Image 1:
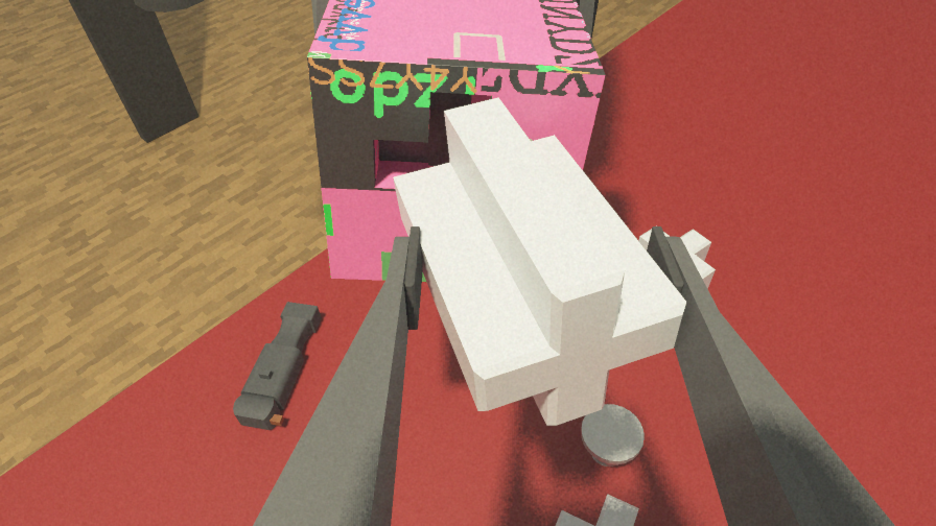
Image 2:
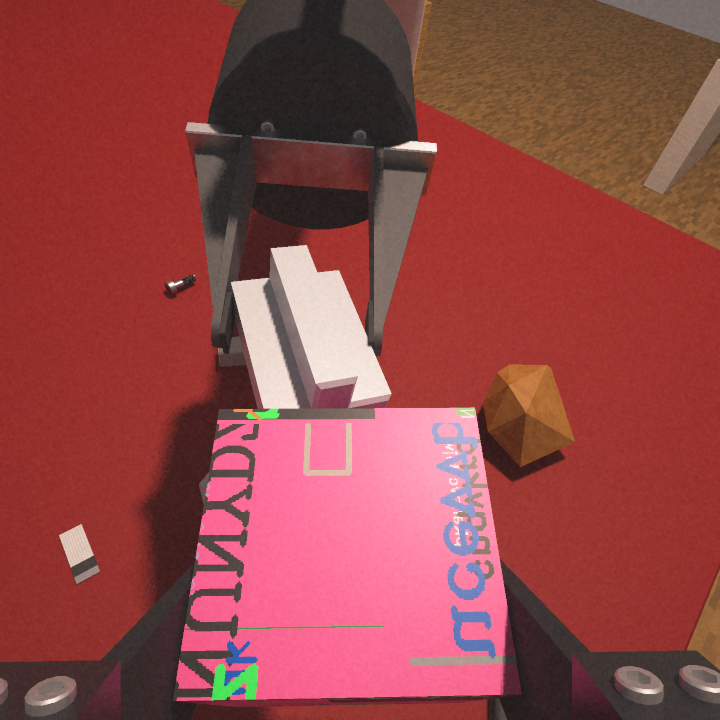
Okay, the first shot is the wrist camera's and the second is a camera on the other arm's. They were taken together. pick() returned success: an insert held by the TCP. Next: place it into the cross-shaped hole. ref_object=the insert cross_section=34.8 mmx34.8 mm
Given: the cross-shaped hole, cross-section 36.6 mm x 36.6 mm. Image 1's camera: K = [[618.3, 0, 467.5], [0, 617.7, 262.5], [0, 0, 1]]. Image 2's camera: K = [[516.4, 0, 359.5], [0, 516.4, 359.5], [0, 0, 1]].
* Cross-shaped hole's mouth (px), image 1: [455, 168]
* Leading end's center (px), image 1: [475, 174]
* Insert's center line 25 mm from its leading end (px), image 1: [519, 250]
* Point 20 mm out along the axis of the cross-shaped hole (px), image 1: [456, 224]
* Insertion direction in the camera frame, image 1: [-0.02, -0.68, 0.73]
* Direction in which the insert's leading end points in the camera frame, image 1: [-0.32, -0.66, 0.68]
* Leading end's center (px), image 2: [330, 419]
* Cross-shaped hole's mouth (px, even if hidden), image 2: [344, 452]
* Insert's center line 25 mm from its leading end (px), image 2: [306, 349]
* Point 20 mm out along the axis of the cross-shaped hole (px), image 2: [344, 389]
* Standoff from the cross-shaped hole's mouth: 7.7 mm
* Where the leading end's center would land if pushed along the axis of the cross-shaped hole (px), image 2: [329, 445]
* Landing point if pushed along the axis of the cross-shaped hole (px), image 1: [474, 153]
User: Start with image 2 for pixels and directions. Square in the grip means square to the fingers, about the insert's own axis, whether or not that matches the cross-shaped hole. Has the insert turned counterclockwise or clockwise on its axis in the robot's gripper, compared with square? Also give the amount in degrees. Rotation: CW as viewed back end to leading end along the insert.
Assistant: 4 degrees counterclockwise
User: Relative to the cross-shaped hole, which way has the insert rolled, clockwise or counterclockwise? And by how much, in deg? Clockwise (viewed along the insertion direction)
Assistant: 9 degrees counterclockwise
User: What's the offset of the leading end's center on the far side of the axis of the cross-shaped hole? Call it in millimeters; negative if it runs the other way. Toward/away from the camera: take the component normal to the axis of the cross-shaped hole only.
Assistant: -4.0
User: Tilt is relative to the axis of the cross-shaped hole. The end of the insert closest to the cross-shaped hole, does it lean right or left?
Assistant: It leans right.
